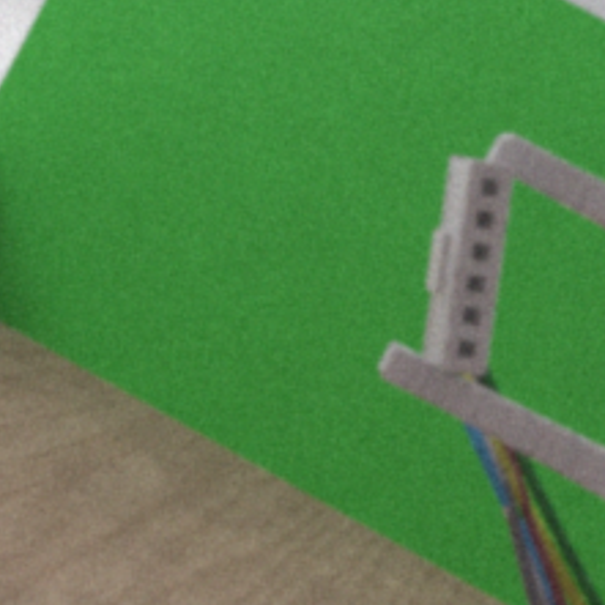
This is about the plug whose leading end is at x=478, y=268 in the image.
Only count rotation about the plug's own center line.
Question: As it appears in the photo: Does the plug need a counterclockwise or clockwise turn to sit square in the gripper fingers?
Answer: Clockwise

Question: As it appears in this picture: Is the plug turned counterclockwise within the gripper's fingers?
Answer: Yes

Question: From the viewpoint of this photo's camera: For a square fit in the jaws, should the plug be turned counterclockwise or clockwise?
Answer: Clockwise

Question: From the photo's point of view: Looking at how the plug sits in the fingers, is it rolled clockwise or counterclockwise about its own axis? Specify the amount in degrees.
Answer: Counterclockwise, 20 degrees
